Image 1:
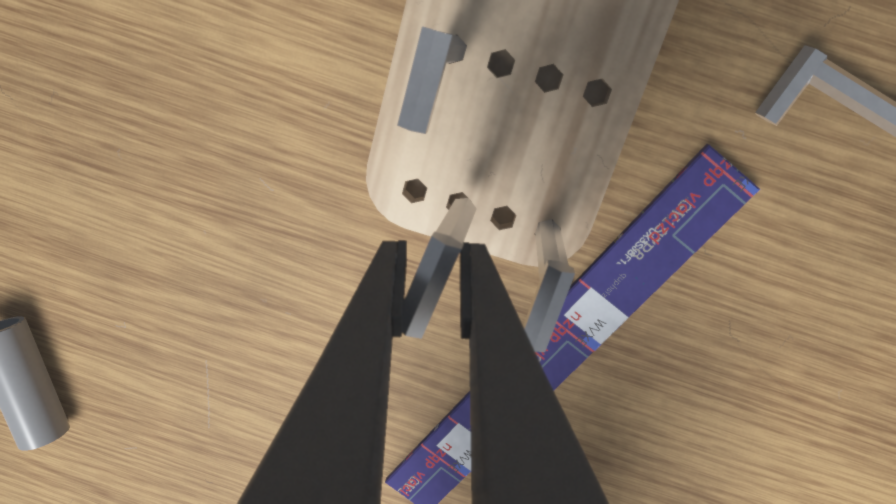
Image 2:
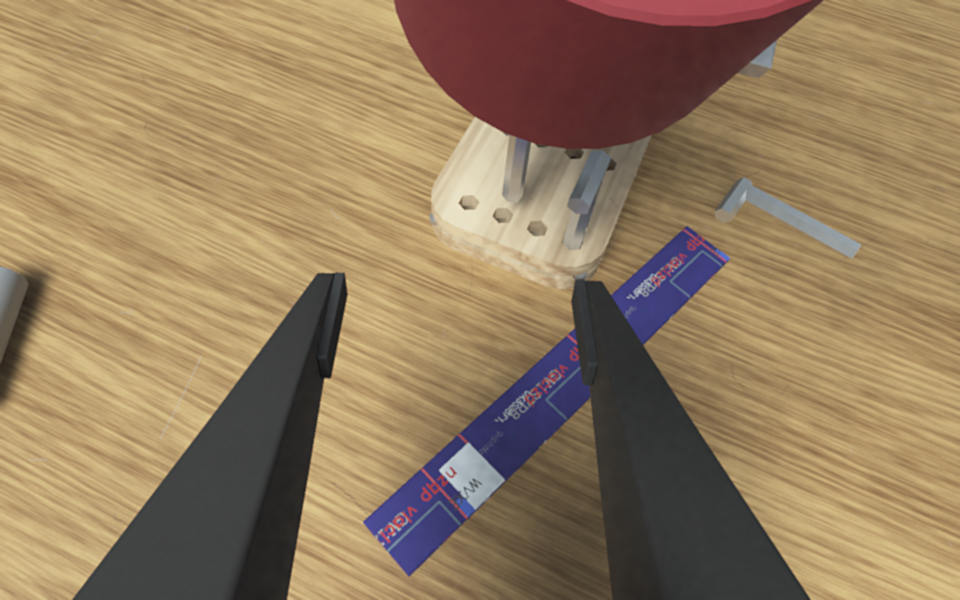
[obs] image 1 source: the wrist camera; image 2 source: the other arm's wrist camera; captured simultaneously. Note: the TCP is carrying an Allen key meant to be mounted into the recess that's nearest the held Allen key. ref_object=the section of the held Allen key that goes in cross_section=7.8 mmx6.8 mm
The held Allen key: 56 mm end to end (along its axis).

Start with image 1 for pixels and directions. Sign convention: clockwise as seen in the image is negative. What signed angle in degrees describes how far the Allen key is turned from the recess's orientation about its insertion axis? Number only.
-7

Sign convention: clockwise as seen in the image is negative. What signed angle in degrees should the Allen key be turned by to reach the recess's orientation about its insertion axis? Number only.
7

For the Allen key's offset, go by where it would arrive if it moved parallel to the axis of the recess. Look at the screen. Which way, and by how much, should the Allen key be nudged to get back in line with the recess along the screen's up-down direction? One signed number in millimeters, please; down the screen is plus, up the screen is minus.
+1 mm

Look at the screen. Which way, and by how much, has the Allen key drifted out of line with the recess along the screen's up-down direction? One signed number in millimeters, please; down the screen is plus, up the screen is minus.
-1 mm

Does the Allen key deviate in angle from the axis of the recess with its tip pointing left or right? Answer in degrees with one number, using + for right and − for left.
1

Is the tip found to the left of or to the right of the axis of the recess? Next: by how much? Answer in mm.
Right, 2 mm

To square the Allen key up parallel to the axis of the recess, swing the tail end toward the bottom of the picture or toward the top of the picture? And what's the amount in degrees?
Down, 3°

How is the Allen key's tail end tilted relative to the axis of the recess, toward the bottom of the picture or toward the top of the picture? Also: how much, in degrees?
Up, 3°
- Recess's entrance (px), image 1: (458, 204)
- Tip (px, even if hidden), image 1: (463, 209)
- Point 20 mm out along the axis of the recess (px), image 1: (452, 221)
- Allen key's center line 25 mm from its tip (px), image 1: (454, 228)
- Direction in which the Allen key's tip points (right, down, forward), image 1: [0.12, -0.26, 0.96]
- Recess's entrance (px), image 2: (502, 215)
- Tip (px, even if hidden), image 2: (512, 196)
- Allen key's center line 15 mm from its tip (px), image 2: (516, 167)
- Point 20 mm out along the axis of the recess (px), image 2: (507, 181)
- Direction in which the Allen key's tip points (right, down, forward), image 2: [-0.05, 0.57, 0.82]
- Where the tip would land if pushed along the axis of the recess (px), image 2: (509, 213)
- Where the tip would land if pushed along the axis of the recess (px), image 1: (466, 200)
